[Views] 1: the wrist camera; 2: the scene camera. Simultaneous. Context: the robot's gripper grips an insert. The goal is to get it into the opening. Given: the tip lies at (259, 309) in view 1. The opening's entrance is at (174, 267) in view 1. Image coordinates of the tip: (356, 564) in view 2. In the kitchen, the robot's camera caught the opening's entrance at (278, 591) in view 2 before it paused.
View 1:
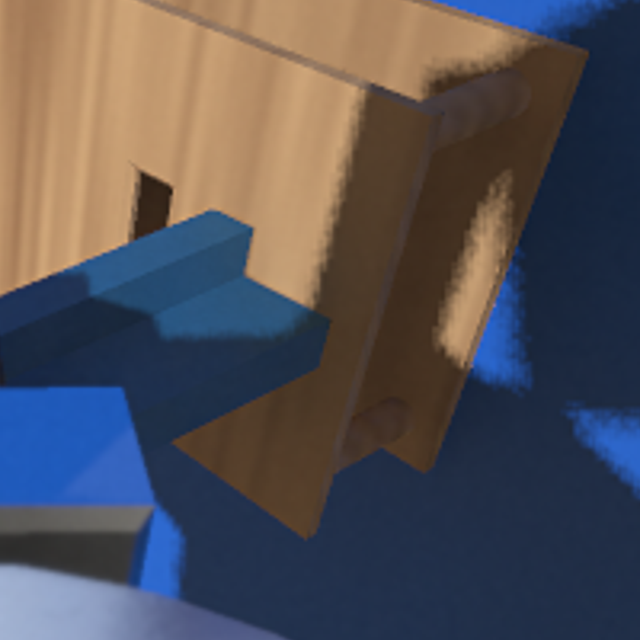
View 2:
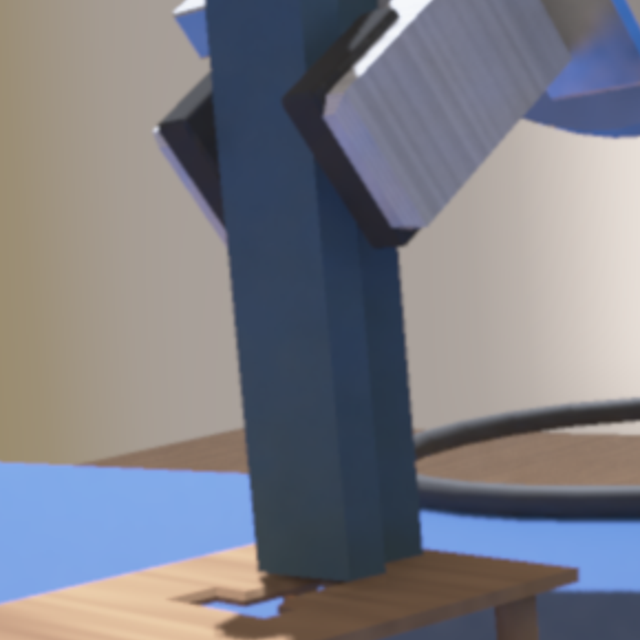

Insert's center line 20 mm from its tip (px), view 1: (126, 371)
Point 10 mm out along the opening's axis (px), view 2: (270, 509)
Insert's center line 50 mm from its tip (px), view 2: (320, 154)
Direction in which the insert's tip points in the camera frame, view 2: [0.09, 0.99, 0.15]
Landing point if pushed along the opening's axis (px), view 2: (356, 568)
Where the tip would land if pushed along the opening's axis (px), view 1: (263, 308)

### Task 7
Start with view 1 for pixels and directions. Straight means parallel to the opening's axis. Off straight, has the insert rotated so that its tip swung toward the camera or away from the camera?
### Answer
Away from the camera

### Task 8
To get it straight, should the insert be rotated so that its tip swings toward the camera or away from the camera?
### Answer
Toward the camera

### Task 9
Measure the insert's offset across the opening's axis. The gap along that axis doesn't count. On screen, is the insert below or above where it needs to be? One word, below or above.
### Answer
below

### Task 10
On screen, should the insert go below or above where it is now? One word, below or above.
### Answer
above

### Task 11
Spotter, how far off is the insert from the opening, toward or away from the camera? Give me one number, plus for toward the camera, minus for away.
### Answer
+10.6 mm

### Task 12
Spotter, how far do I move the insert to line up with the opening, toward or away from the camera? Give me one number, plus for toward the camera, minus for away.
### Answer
-10.6 mm
